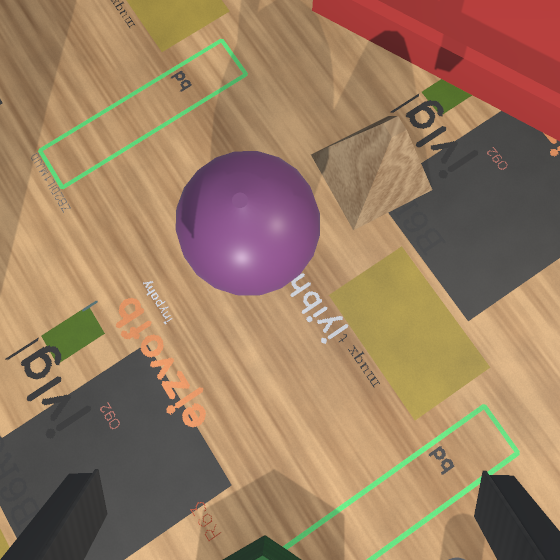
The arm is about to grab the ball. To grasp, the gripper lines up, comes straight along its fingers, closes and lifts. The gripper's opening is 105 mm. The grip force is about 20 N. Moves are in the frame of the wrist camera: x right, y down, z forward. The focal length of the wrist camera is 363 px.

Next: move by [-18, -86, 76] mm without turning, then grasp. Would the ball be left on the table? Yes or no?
No

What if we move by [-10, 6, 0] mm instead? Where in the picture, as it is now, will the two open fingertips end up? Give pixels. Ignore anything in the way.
[68, 511] and [442, 514]

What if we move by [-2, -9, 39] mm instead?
[147, 410] and [417, 410]

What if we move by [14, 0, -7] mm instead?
[145, 505] and [546, 508]
